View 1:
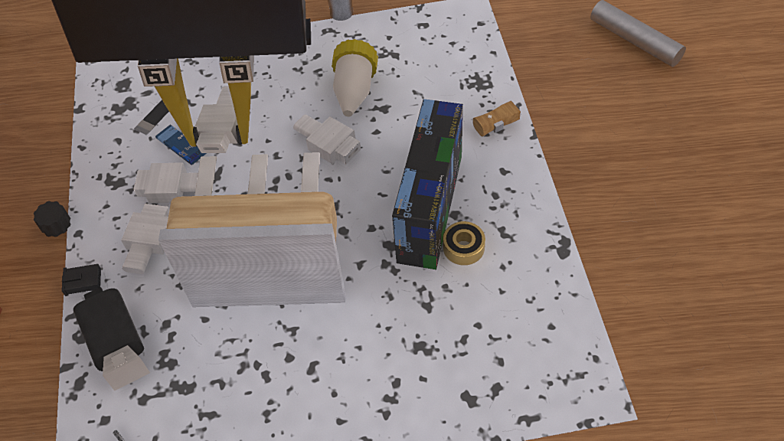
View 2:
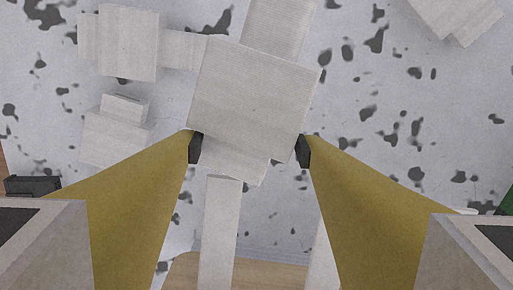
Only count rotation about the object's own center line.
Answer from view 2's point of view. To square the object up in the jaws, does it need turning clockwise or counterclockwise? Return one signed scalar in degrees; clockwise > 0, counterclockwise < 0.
-13

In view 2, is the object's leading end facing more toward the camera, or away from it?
away

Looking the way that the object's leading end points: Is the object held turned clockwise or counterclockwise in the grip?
clockwise

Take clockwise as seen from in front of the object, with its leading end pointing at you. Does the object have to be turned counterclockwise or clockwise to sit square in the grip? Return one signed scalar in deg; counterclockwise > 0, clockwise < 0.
-13
